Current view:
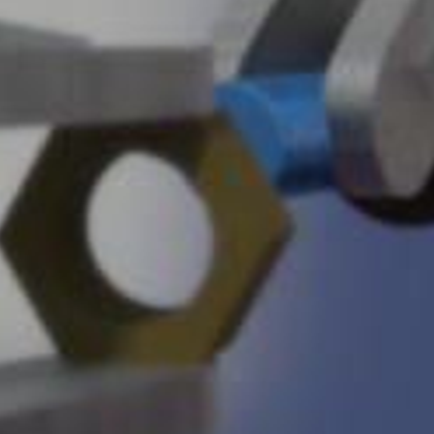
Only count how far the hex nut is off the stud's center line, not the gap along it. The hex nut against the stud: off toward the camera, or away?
toward the camera
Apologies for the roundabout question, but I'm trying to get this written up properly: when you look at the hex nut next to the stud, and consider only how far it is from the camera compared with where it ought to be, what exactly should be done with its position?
Move it farther from the camera
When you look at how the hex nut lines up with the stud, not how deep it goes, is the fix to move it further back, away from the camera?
Yes
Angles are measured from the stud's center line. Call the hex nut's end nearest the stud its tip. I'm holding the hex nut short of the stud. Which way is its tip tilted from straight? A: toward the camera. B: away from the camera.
B
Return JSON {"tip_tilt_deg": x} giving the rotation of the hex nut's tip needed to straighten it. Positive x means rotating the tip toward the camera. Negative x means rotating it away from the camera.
{"tip_tilt_deg": 14}
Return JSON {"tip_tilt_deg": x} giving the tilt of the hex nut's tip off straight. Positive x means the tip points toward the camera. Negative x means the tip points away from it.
{"tip_tilt_deg": -14}
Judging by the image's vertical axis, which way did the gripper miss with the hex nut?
Down
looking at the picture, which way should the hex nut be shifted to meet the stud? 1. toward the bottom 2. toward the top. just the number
2
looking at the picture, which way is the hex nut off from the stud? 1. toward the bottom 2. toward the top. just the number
1
